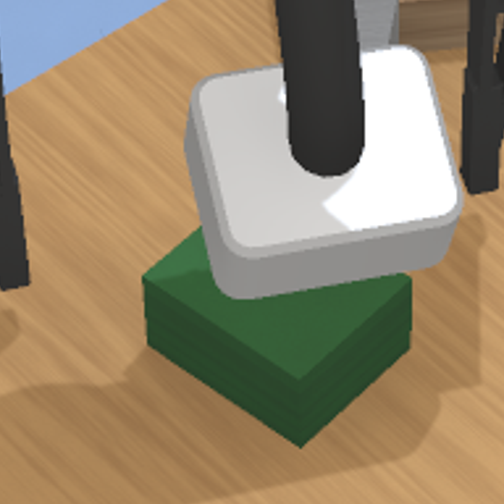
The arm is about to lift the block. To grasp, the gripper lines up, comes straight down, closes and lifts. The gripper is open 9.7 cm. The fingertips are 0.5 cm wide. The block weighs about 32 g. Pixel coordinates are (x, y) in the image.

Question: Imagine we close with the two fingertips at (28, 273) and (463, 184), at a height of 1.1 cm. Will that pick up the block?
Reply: No.
